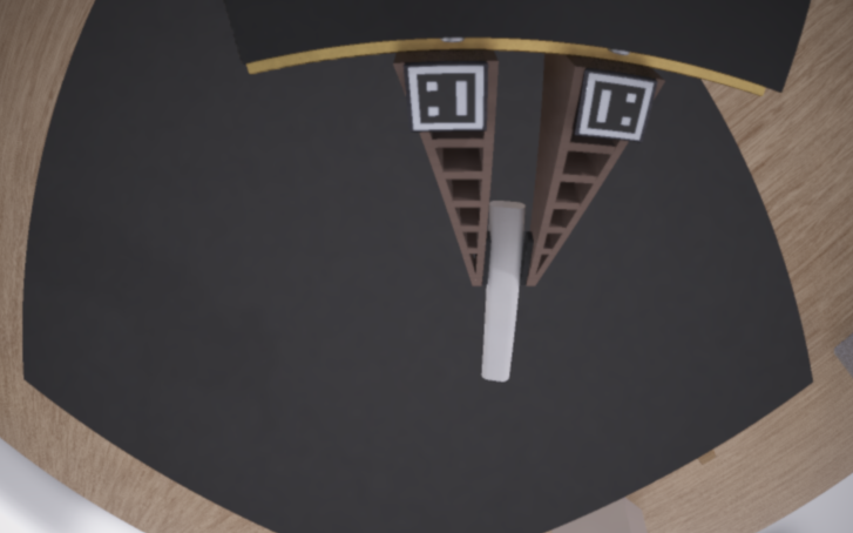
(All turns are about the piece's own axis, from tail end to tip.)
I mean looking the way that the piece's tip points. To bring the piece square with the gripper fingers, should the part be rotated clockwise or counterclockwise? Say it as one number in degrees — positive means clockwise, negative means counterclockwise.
-12
